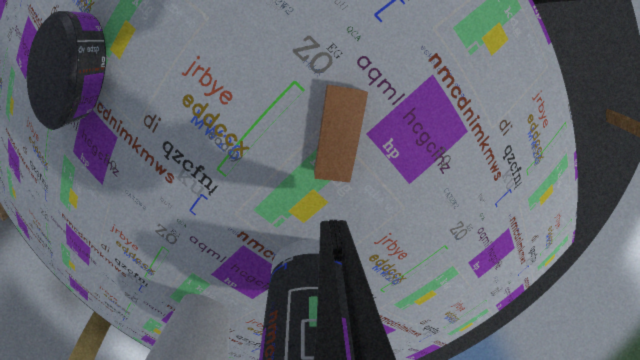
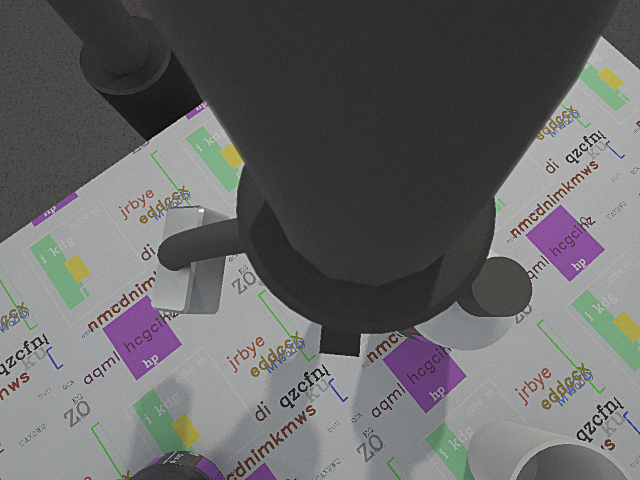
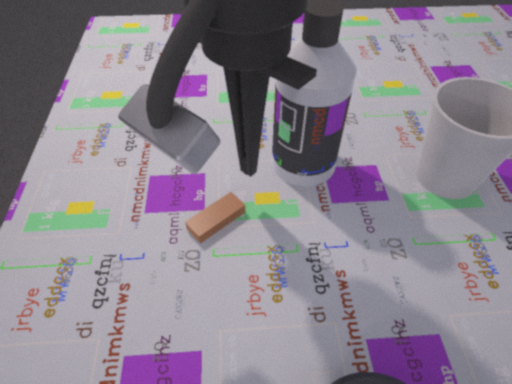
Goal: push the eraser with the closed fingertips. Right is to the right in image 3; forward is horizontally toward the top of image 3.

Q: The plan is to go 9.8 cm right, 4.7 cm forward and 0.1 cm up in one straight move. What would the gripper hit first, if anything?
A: The bottle
